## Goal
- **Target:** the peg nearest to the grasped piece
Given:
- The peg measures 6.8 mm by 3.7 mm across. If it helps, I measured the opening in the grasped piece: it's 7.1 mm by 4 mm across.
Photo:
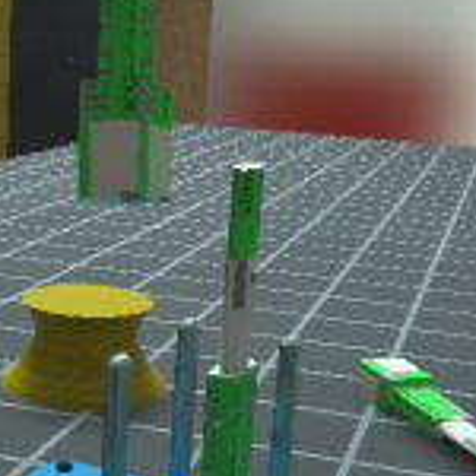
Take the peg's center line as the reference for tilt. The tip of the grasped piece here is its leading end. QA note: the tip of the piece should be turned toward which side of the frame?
Left

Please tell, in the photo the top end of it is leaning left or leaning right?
left

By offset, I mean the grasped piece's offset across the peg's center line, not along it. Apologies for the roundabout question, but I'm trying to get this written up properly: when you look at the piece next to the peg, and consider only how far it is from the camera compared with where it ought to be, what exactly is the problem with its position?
It's too close to the camera

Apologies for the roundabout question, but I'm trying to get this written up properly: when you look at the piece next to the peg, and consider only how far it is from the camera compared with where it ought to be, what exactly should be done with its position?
Move it farther from the camera

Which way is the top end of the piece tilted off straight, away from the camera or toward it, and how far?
Away from the camera, 13 degrees

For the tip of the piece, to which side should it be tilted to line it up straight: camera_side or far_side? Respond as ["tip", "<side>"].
["tip", "far_side"]
